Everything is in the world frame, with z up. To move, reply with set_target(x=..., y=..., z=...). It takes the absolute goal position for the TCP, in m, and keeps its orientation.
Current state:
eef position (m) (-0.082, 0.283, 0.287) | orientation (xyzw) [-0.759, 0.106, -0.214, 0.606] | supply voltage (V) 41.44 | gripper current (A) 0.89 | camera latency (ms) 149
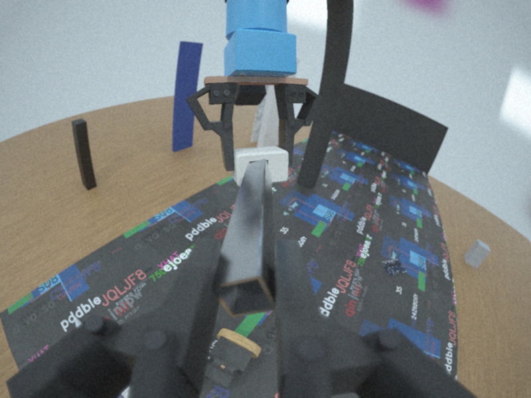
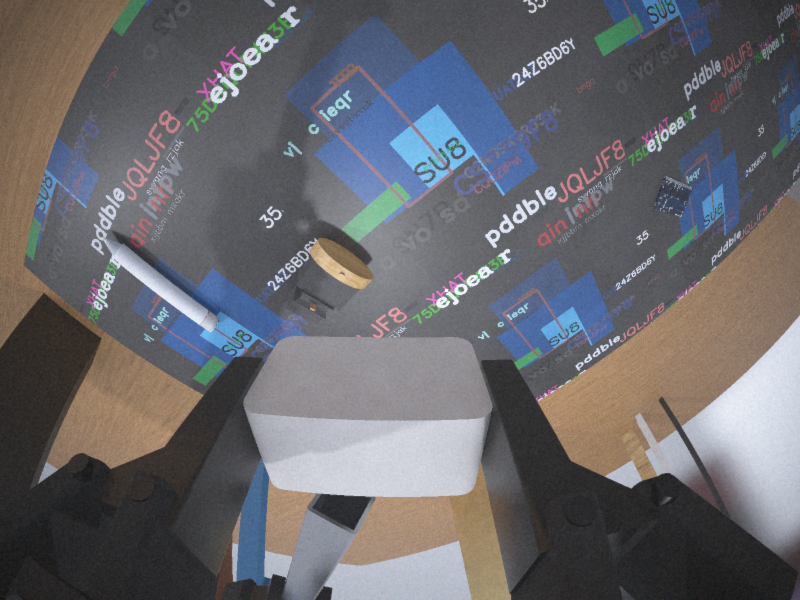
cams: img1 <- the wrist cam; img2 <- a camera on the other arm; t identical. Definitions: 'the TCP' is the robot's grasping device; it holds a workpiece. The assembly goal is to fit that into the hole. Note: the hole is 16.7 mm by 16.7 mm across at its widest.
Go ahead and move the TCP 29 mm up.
set_target(x=-0.082, y=0.283, z=0.316)
